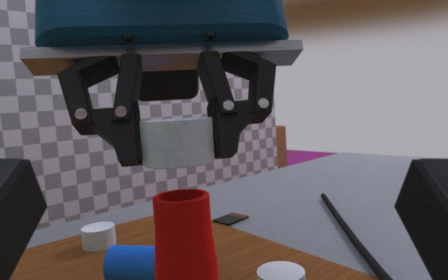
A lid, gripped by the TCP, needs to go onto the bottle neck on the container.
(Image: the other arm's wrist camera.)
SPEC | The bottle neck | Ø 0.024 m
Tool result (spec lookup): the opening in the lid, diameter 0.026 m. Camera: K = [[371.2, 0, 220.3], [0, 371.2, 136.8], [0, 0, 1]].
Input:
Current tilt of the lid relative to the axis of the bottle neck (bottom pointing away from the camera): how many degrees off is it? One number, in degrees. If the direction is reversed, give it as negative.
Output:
0

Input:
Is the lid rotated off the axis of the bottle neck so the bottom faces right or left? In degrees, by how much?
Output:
0°
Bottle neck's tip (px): x=180, y=195
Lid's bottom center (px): x=179, y=162
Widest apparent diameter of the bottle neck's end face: 55 px
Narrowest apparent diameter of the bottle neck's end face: 13 px
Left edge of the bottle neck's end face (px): x=153, y=197
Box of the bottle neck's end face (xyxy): [153, 188, 207, 202]
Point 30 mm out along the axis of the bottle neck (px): x=175, y=124
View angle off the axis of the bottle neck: 76°
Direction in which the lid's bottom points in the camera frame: [0.06, 0.99, 0.09]
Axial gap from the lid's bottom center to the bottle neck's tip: 14.0 mm
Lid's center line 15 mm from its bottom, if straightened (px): x=176, y=126
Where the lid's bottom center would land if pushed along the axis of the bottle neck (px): x=181, y=195
